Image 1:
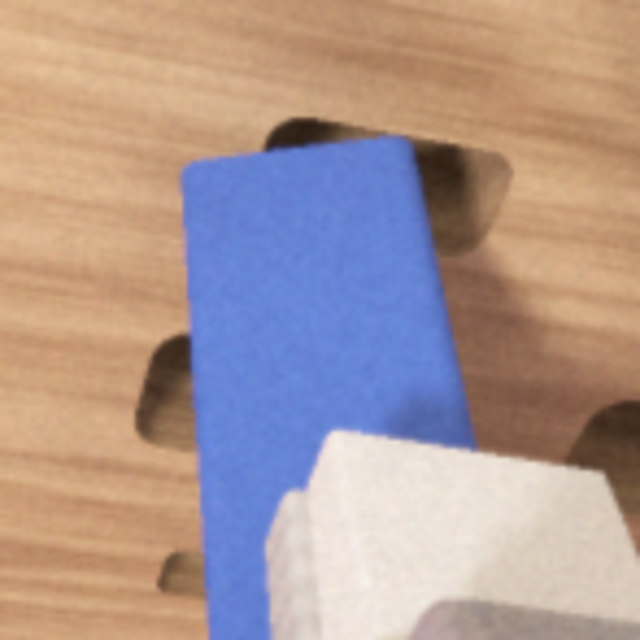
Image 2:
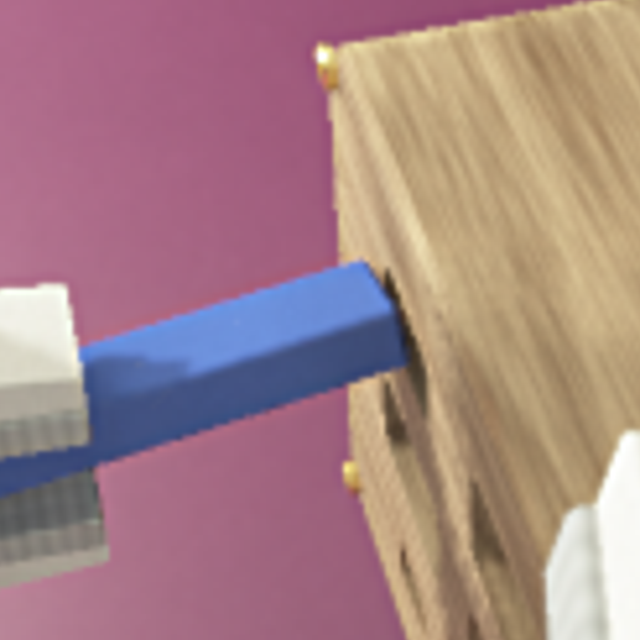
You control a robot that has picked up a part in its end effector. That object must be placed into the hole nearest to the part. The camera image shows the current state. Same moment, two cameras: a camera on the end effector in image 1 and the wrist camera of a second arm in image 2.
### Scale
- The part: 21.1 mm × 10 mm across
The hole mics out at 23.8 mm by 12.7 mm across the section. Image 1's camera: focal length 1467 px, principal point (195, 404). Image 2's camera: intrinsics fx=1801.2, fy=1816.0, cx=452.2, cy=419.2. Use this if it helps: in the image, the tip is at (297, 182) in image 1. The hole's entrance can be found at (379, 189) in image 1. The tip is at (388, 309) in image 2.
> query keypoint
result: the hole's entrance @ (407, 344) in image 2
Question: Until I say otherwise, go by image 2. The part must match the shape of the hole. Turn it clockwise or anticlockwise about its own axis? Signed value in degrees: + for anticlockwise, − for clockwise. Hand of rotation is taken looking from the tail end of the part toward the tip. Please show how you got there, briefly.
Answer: Across its tip, its midline runs from (382, 285) to (394, 333)
Matched to the hole, that would run from (385, 290) to (391, 328)
So it's rolled about 20° anticlockwise
Answer: -20
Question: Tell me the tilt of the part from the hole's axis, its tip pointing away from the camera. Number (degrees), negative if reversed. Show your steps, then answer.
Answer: If it were straight, the part would be seen about 80° from end-on
It's seen about 83° from end-on
Its tail end leans 83 - 80 = 3° further from the camera, so its tip points nearer to the camera
Answer: -3
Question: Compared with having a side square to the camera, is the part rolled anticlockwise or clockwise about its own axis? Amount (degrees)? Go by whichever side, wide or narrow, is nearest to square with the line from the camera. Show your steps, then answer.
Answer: Across its tip, its midline runs from (382, 285) to (394, 333)
Square to the camera, that would run from (380, 283) to (396, 336)
So it's rolled about 27° clockwise
Answer: clockwise, 27°
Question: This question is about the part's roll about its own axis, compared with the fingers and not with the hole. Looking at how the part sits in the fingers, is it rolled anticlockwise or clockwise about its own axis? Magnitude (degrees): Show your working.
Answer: Across its tip, its midline runs from (382, 285) to (394, 333)
Square in the fingers, that would run from (385, 291) to (391, 328)
So it's rolled about 20° anticlockwise
Answer: anticlockwise, 20°
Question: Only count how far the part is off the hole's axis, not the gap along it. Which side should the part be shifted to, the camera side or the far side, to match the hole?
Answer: The camera side, 5.7 mm.
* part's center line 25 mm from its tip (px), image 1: (325, 390)
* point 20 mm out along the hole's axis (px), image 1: (406, 332)
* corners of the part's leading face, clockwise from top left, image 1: (189, 162), (401, 136), (402, 201), (200, 225)
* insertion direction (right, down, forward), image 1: [-0.02, -0.70, 0.71]
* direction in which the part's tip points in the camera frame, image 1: [-0.05, -0.78, 0.63]
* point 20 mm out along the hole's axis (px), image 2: (272, 372)
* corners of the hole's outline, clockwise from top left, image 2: (385, 258), (429, 372), (429, 432), (387, 319)
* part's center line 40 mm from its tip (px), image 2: (128, 392)
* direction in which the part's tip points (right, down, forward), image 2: [0.94, -0.31, 0.14]
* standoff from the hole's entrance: 0.7 mm
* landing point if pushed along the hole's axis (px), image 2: (393, 309)
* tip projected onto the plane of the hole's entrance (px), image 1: (297, 177)
